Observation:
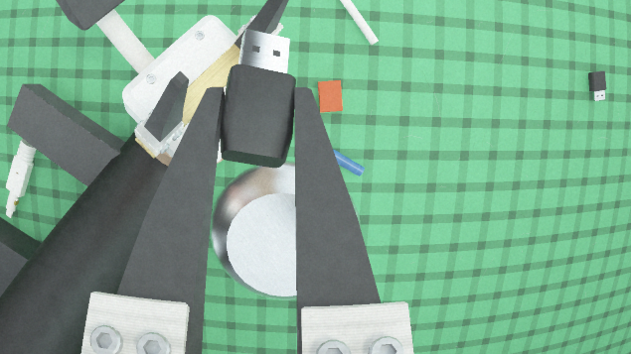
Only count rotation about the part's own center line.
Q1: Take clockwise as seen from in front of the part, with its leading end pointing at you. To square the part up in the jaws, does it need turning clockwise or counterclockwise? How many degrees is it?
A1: Clockwise, 17°

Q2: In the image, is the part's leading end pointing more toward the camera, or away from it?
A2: Away

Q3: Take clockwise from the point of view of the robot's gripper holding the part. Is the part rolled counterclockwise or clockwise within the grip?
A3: Clockwise

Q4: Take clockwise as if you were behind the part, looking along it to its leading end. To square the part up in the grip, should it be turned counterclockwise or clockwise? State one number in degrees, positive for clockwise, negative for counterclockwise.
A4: -17

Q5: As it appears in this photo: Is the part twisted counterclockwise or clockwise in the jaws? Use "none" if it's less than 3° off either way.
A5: Clockwise
